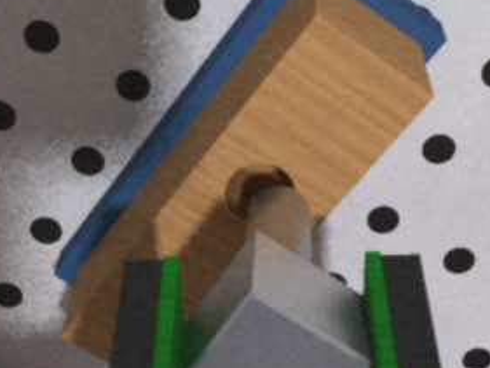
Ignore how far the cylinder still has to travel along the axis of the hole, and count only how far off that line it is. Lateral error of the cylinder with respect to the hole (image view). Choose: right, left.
Right

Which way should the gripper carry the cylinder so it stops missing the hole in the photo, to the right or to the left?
It should carry it to the left.

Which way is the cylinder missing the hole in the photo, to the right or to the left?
It's missing it to the right.

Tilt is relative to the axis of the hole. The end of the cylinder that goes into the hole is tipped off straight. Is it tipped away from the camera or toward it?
away

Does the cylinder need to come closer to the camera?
Yes.
